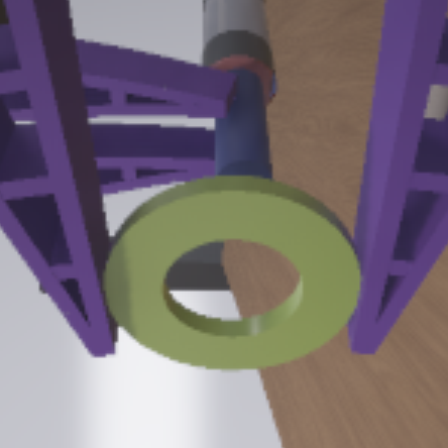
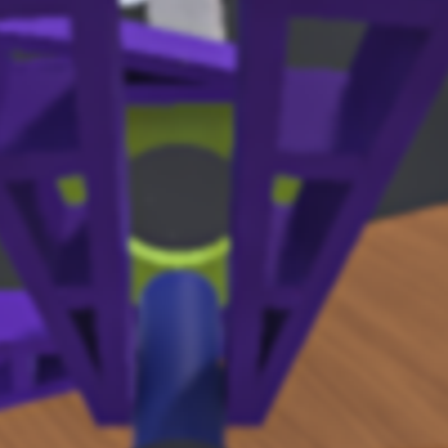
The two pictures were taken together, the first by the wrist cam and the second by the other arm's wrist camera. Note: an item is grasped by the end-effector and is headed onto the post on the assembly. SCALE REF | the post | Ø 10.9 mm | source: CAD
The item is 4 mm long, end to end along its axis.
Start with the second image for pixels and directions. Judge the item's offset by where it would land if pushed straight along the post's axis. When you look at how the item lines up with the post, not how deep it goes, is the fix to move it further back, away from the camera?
Yes
